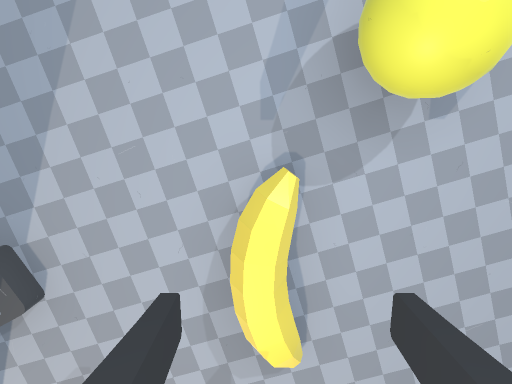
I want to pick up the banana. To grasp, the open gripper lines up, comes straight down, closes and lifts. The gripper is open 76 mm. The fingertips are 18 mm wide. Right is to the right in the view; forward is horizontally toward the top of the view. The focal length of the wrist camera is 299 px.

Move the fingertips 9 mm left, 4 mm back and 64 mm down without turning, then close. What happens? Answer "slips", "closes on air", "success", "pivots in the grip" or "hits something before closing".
success

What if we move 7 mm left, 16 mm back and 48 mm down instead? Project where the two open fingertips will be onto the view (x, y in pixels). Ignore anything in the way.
(191, 286) and (335, 285)
